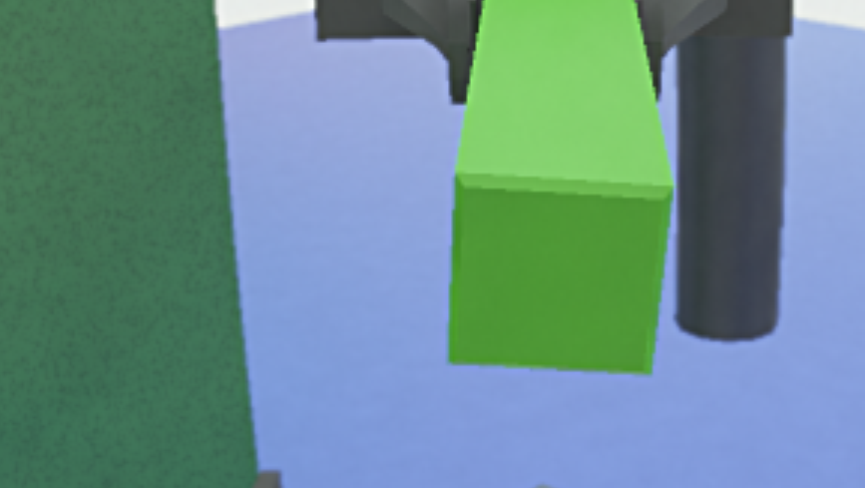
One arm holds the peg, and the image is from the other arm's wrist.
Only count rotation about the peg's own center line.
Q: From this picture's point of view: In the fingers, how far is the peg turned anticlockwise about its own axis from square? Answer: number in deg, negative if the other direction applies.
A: -4
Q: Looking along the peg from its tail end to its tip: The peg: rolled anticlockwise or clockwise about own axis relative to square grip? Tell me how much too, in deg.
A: 4 degrees anticlockwise
